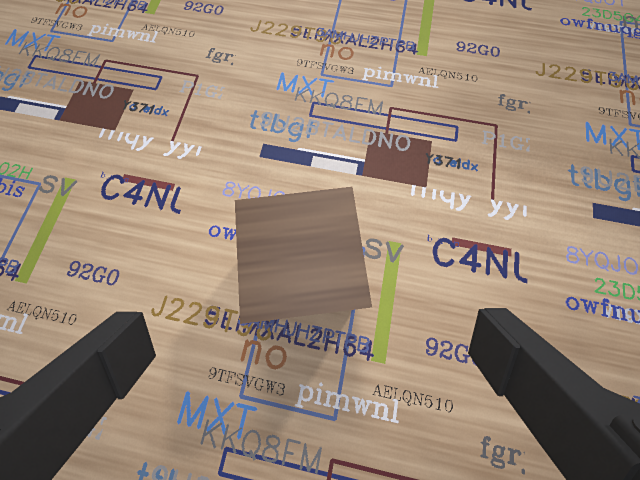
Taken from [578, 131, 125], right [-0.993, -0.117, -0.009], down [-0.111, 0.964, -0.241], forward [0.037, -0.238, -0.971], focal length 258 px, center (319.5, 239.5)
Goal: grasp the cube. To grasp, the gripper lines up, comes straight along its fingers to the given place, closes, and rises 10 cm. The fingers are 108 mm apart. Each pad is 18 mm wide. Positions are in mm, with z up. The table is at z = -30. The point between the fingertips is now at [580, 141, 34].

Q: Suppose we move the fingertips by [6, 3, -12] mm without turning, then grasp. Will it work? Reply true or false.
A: false

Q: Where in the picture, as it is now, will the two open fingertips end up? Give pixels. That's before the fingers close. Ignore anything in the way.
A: [153, 337] and [439, 335]

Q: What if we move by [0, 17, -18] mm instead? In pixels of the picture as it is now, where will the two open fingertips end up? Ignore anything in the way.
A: [168, 374] and [448, 372]

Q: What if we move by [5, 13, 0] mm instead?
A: [125, 372] and [457, 369]

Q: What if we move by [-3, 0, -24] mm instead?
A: [192, 328] and [446, 326]

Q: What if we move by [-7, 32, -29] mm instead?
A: [189, 409] and [451, 407]

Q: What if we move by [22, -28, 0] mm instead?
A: [114, 246] and [409, 242]

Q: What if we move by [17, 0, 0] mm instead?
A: [101, 327] and [420, 324]

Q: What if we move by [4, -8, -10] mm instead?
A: [163, 307] and [446, 305]
